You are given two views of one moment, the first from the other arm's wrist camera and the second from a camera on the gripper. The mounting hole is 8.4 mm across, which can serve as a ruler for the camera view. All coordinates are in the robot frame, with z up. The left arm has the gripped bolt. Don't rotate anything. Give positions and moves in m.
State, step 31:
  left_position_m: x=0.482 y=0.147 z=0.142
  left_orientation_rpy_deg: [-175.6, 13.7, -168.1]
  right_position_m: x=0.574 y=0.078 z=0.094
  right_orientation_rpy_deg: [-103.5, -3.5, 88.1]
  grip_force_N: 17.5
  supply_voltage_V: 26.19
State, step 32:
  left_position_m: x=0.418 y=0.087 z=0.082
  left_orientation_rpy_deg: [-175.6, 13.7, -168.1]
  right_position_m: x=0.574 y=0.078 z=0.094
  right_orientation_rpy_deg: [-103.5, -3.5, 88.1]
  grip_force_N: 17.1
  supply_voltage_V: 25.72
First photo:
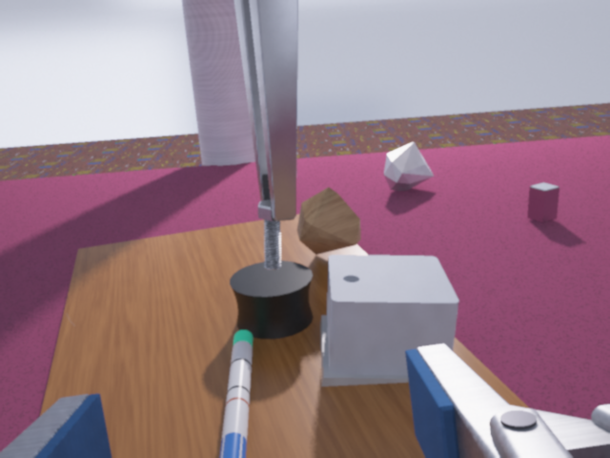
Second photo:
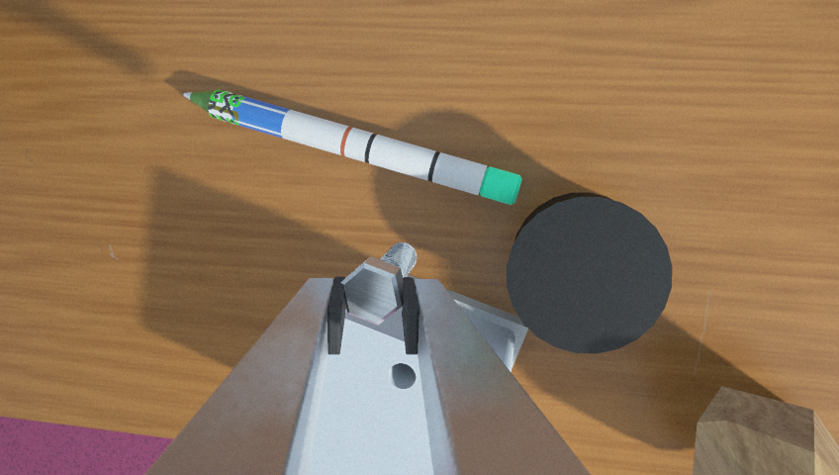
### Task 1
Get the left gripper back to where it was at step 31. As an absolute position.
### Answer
x=0.482 y=0.147 z=0.142
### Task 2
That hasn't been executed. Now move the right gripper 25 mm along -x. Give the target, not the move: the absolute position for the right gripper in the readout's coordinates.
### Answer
x=0.549 y=0.078 z=0.094
